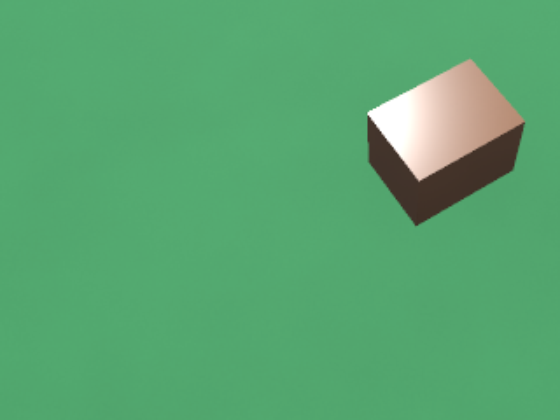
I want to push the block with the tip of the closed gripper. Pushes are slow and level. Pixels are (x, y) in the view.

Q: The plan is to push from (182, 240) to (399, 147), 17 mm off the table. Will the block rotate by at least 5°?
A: No.
